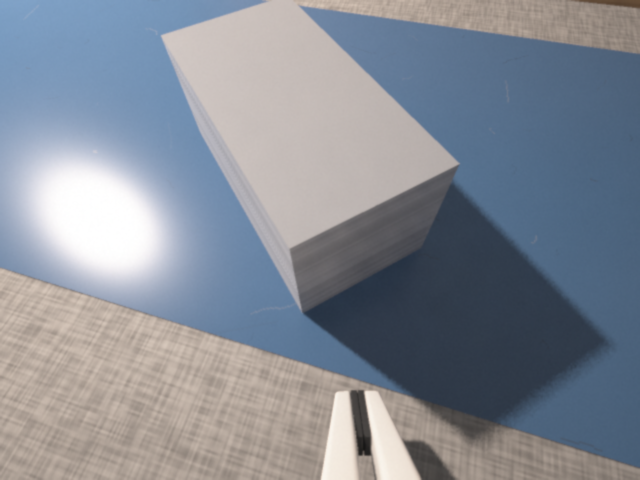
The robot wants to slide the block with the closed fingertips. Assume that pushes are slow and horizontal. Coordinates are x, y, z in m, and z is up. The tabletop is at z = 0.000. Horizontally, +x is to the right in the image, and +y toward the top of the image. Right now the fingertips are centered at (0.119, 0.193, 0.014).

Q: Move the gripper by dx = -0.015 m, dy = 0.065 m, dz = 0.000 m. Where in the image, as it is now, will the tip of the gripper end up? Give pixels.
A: (315, 237)

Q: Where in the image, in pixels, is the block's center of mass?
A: (294, 144)

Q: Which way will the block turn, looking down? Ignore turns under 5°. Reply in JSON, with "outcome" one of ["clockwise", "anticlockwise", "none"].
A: {"outcome": "none"}

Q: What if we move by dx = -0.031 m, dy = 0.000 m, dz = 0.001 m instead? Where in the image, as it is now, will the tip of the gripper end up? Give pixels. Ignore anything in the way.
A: (268, 398)
